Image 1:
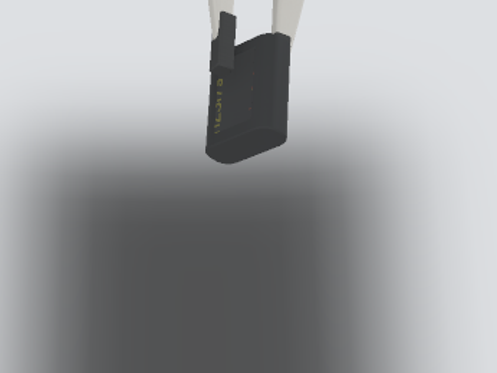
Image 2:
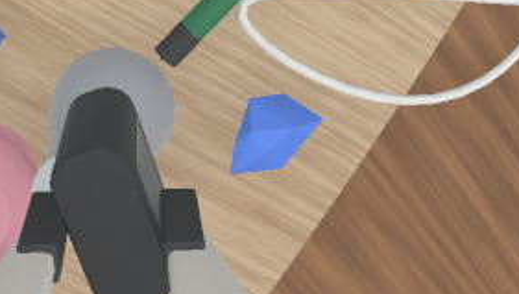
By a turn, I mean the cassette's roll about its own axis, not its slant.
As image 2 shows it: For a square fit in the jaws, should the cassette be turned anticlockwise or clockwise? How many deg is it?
Clockwise, 18°

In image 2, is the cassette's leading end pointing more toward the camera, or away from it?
Away
